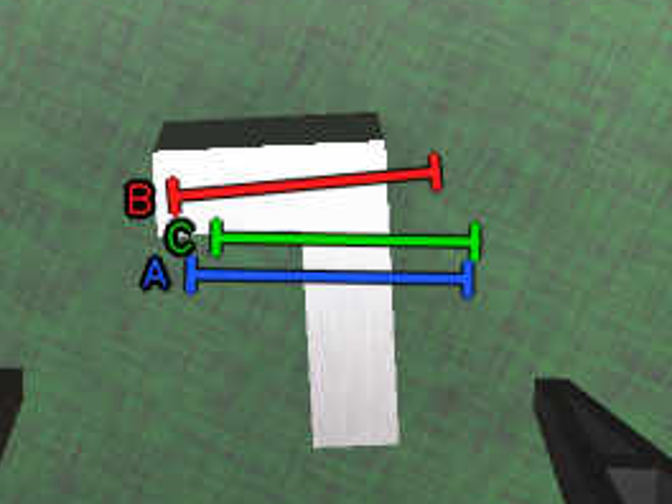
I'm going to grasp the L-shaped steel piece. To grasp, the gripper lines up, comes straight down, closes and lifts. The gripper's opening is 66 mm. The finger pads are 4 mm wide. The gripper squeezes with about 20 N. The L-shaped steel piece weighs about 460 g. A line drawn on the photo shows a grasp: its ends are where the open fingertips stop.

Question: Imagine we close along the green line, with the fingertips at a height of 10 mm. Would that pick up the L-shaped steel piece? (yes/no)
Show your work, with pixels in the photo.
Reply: Open fingertips: (216, 237) and (474, 241)
Way in: clear.
The fingers overlap it by 15 mm from their tips.
Width at the pads: 20 mm
Once gripped, the pads press on it head-on.
Weight: about 460 g
Center of mass: (310, 243), 8 mm horizontally from the middle of where it's gripped
The pads can hold that.
Answer: yes
